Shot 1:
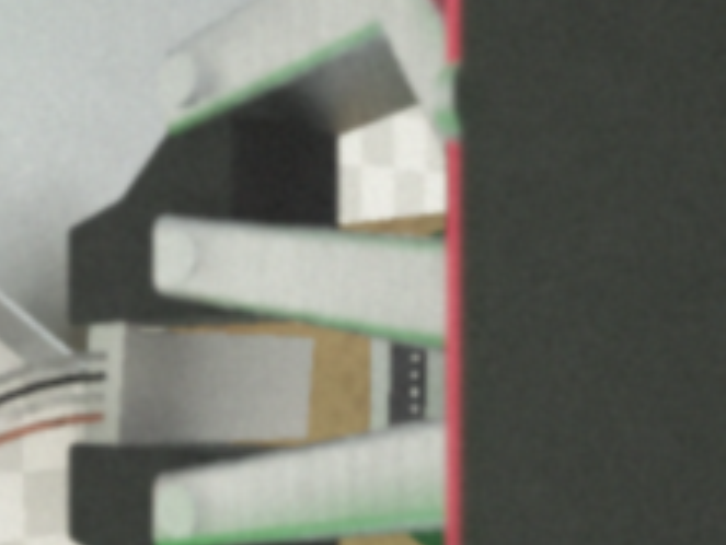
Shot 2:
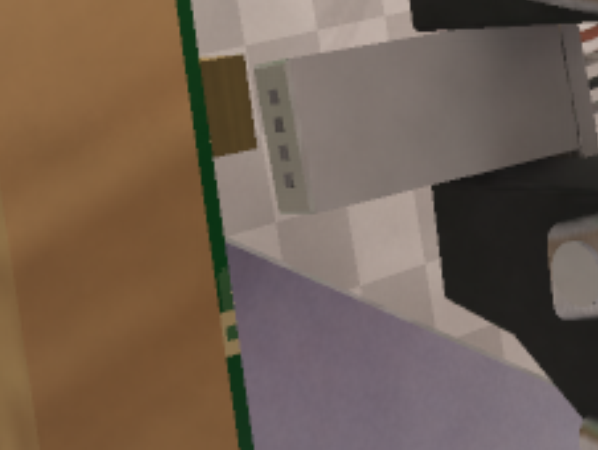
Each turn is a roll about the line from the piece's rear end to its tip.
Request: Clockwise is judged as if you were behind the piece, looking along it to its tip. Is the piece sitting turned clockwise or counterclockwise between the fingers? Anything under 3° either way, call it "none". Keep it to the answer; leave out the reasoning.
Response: Clockwise

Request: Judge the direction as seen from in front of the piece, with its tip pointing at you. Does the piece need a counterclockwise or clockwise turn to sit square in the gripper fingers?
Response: Clockwise

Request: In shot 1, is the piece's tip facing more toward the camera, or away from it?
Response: Away
